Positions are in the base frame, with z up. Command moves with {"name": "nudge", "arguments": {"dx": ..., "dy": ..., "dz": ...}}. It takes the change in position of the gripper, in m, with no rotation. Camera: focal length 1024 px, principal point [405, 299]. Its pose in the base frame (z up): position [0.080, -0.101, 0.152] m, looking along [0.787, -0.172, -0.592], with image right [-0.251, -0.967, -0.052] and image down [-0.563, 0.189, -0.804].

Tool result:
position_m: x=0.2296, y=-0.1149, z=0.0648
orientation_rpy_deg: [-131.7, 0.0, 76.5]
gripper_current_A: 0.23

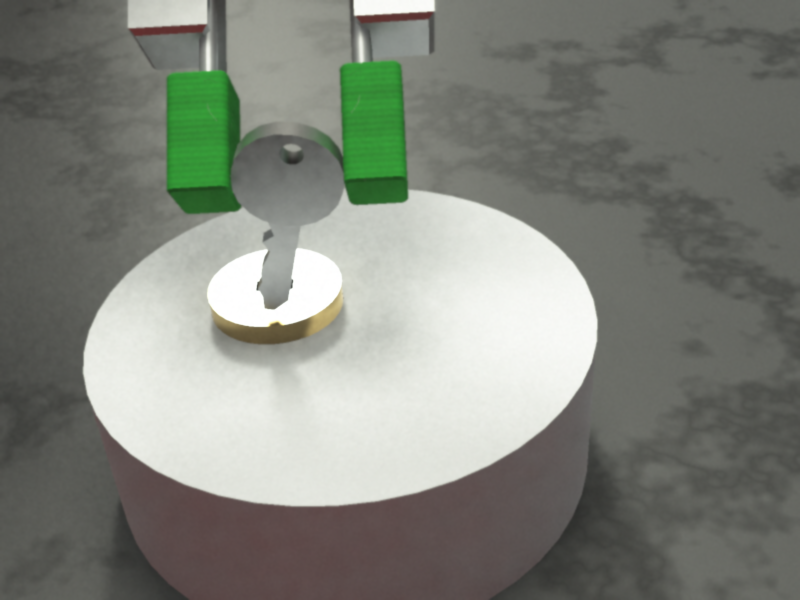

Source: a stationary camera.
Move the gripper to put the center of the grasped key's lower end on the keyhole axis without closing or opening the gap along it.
{"name": "nudge", "arguments": {"dx": 0.0088, "dy": -0.0020, "dz": 0.0000}}
